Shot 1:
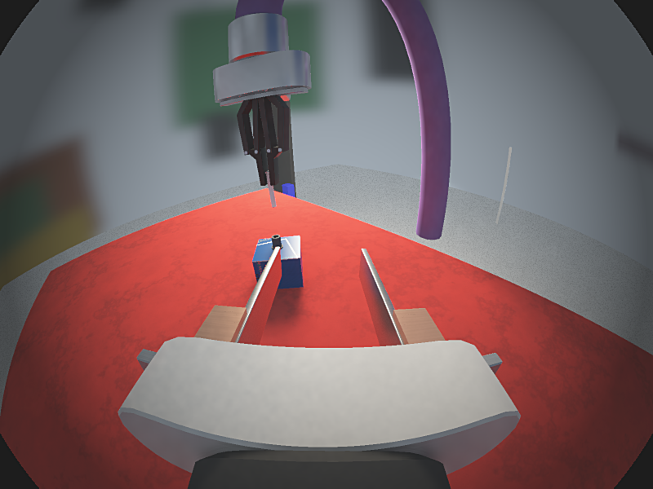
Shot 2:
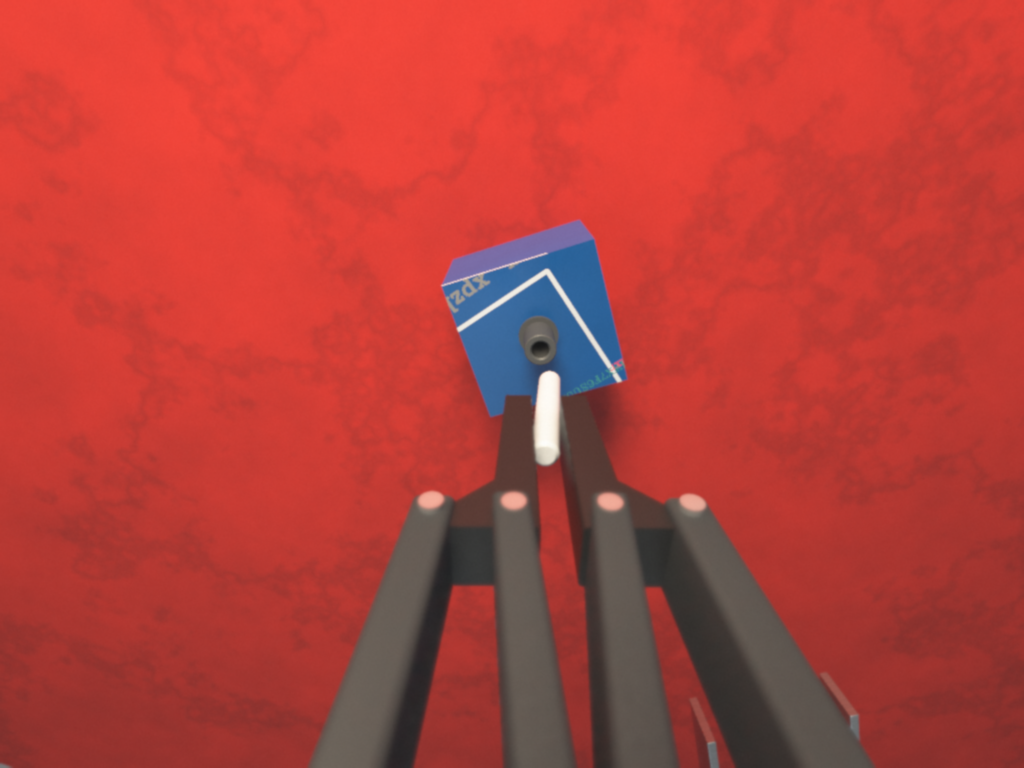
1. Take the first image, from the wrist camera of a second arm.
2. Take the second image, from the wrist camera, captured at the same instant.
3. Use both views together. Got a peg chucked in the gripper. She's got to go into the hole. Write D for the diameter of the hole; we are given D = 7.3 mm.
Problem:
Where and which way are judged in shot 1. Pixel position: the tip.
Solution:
(274, 207)
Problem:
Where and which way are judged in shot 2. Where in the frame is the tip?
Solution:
(549, 380)
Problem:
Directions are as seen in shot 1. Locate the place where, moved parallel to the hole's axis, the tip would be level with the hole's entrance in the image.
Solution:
(277, 234)
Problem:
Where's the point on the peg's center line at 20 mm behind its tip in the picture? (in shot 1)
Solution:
(271, 192)
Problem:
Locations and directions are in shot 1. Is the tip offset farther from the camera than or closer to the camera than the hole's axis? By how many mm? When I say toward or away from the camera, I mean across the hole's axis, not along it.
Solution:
5.4 mm farther
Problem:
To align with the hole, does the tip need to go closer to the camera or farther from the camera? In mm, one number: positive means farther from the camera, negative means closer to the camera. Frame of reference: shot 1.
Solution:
-5.4
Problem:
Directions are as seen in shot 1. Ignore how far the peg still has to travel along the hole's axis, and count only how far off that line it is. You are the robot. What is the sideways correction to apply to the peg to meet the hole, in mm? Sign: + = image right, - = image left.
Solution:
-3.3 mm
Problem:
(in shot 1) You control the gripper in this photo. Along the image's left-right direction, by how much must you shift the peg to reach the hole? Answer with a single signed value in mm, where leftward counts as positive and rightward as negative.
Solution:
+3.3 mm
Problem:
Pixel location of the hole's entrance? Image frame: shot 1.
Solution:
(275, 236)
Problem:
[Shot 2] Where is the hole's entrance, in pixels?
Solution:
(540, 350)
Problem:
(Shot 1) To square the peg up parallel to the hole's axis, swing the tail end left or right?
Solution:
Right
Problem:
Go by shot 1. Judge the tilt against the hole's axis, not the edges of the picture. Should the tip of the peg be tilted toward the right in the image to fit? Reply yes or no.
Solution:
no
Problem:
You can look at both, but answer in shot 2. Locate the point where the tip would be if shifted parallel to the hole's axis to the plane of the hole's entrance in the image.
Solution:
(542, 335)
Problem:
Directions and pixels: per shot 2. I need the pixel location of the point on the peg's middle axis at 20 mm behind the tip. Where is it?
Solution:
(548, 405)
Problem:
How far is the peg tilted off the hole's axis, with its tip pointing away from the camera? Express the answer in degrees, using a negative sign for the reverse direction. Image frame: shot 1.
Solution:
-6
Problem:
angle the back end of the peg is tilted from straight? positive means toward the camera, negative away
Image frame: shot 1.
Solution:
-6°
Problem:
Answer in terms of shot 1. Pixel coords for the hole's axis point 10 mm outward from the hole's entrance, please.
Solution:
(274, 230)
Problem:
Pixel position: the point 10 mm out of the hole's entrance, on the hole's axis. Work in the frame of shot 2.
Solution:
(541, 360)
